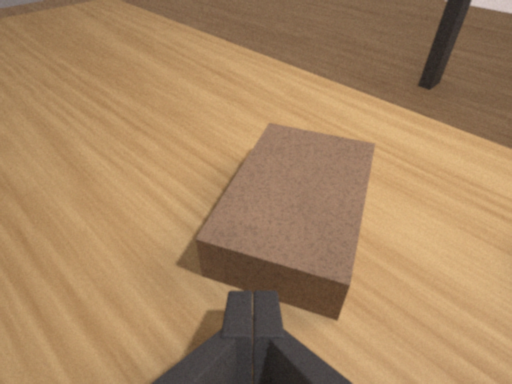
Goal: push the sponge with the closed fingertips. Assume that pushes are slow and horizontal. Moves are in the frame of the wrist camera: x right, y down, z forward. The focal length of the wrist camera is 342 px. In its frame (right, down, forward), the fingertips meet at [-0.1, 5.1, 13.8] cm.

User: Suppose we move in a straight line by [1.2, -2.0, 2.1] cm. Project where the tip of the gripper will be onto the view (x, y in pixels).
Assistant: [279, 259]

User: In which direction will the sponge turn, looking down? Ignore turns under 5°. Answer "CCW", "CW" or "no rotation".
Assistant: no rotation
